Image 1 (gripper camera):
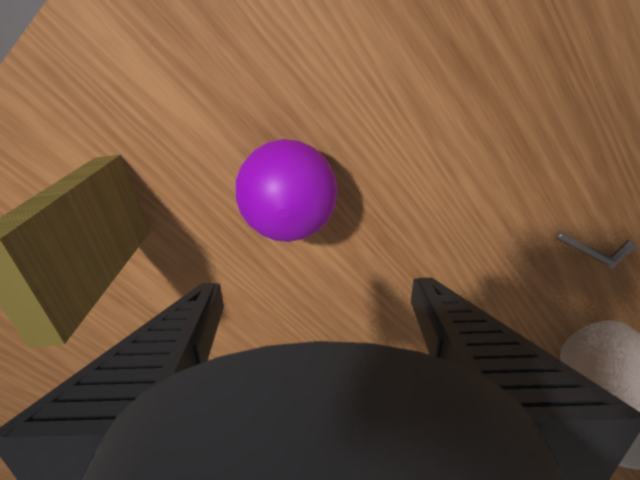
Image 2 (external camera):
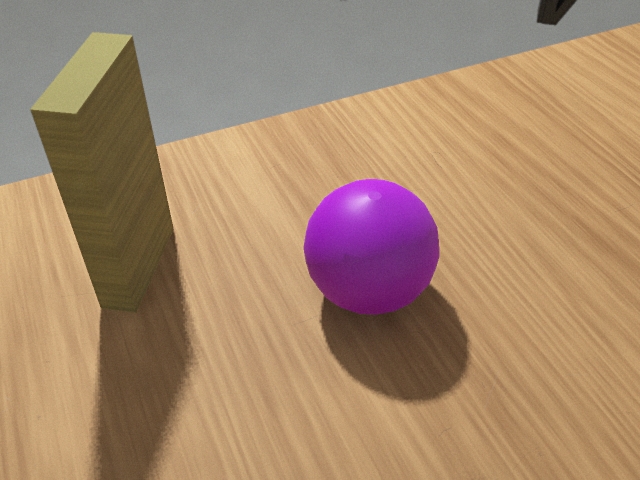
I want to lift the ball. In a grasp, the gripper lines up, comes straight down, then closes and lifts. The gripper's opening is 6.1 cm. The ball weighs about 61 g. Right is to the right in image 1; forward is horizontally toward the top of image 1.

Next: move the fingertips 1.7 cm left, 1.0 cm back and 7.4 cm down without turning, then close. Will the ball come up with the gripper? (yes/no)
no
